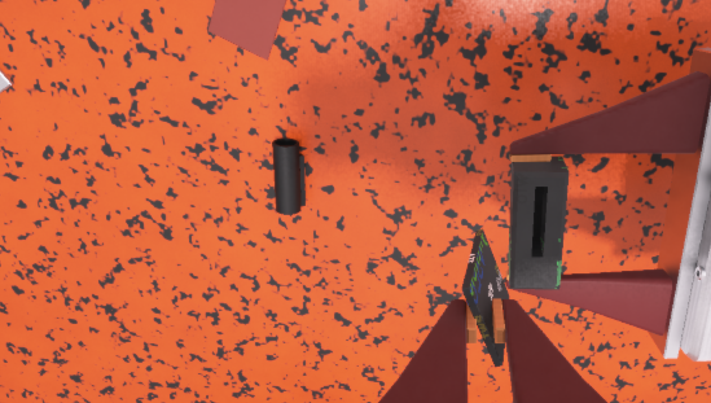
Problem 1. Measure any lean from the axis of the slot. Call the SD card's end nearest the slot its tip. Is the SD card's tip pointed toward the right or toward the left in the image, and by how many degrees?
Toward the right, 5°

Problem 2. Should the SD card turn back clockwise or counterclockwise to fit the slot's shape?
clockwise

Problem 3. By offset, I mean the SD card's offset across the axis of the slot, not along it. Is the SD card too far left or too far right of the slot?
left

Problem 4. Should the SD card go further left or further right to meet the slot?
right

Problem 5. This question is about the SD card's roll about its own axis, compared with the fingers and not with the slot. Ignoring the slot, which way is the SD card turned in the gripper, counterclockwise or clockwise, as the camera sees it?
It's turned counterclockwise in the gripper.

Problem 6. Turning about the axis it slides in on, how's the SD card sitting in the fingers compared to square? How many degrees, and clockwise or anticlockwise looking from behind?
21 degrees anticlockwise
